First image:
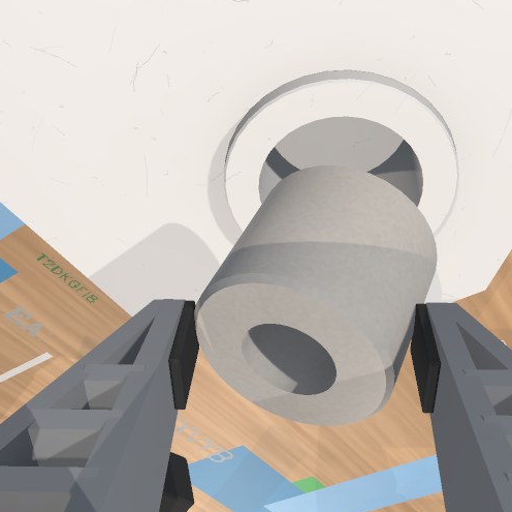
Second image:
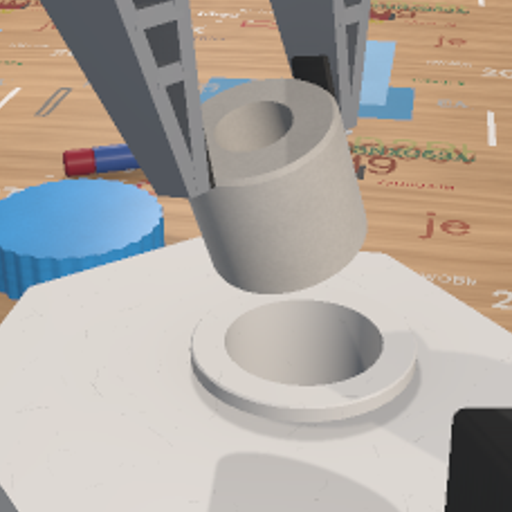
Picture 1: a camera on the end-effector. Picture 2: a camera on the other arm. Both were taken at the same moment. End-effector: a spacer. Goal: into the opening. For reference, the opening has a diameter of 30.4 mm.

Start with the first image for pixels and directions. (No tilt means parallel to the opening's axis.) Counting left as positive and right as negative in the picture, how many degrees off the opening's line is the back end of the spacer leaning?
20°

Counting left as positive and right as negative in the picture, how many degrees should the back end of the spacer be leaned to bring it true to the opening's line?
-20°

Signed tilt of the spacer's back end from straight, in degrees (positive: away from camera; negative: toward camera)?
-3°

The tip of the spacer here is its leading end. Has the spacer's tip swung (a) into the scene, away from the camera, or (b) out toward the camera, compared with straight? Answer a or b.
a

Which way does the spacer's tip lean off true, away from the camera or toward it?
Away

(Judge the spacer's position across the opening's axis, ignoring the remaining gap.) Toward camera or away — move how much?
4.4 mm away from the camera.
